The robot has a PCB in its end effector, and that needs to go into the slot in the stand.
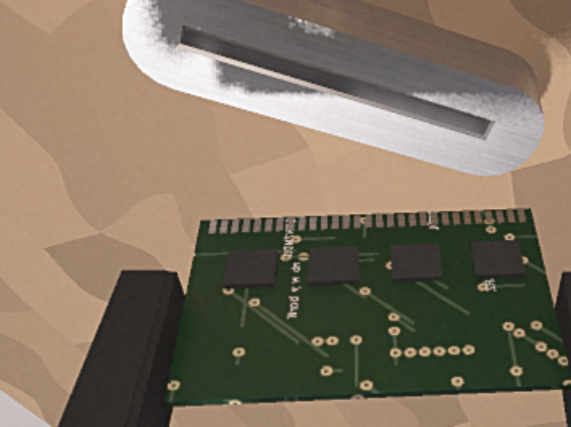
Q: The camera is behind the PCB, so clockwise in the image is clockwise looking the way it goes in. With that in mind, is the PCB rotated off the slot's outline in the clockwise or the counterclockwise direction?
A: It's rotated off in the counterclockwise direction.
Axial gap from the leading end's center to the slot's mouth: 27.9 mm

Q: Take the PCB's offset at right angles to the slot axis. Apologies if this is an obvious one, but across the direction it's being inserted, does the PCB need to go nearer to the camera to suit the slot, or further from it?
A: nearer

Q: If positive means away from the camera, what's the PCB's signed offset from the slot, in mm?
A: +8.6 mm
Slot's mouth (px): [342, 85]
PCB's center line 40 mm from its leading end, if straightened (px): [358, 396]
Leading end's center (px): [367, 216]

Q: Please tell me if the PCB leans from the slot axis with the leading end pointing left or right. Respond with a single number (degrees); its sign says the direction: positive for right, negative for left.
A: -2
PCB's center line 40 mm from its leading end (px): [370, 389]
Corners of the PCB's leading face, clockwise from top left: [206, 219], [525, 207], [524, 214], [207, 225]
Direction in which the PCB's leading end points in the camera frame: [-0.05, -0.74, 0.67]

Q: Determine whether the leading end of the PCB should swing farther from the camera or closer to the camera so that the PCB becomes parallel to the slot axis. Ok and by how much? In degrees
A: Closer, 3 deg

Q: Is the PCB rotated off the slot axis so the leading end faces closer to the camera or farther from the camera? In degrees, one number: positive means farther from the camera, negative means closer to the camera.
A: +3
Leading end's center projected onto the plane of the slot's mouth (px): [371, 125]
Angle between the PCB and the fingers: 4 deg
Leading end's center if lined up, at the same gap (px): [333, 176]
